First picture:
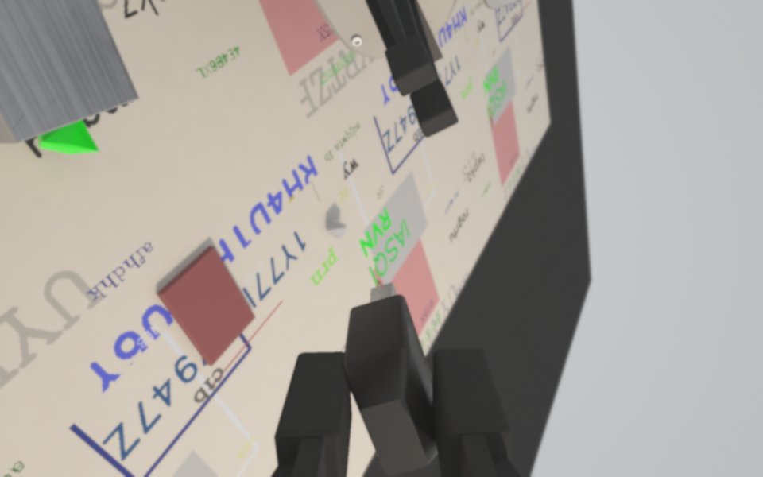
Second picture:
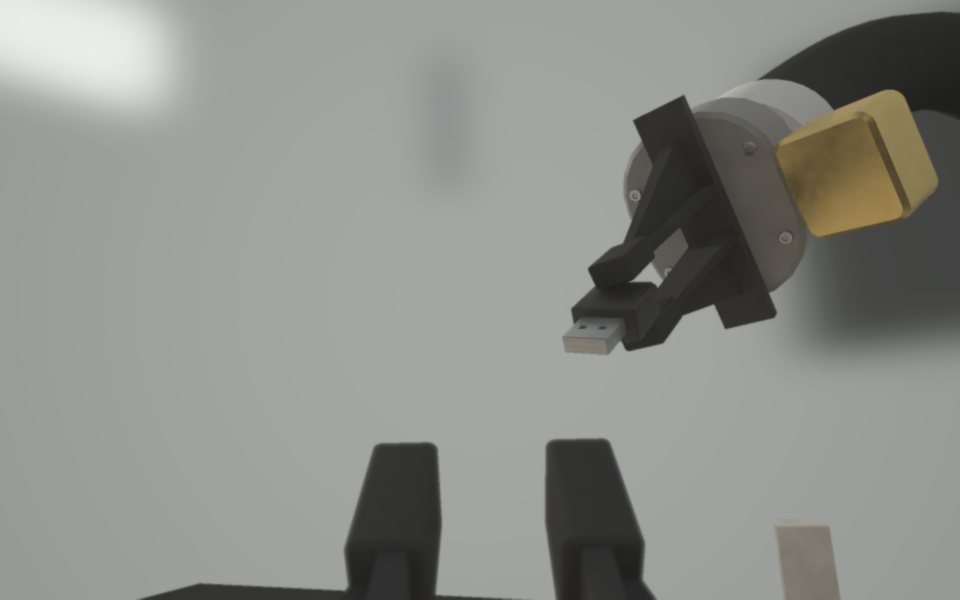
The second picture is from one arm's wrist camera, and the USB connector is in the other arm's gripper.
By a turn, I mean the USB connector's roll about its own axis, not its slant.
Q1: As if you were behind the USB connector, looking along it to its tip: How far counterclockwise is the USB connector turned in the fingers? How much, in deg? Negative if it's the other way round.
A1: +16
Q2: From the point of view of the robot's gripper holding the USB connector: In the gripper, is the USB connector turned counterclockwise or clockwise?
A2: counterclockwise
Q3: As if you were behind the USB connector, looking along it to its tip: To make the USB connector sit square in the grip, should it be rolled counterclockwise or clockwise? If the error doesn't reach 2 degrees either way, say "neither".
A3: clockwise
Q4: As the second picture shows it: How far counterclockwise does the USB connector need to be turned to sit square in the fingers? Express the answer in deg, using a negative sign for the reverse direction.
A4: +16
